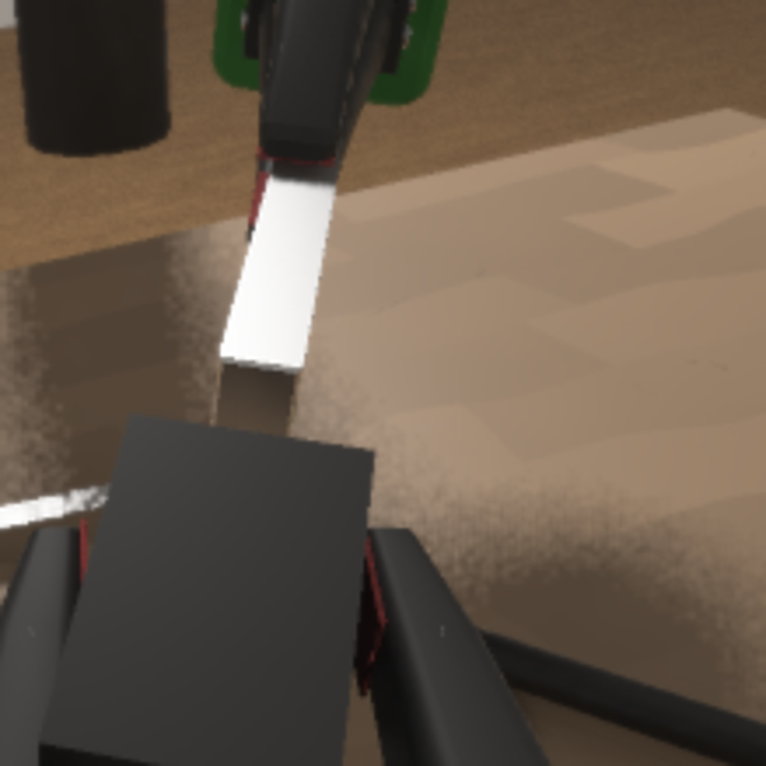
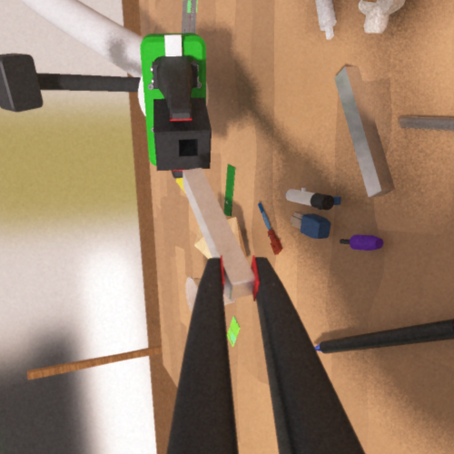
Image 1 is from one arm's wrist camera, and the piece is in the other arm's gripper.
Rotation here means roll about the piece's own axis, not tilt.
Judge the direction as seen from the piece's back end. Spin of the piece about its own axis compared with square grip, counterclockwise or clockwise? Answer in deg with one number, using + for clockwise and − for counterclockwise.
0
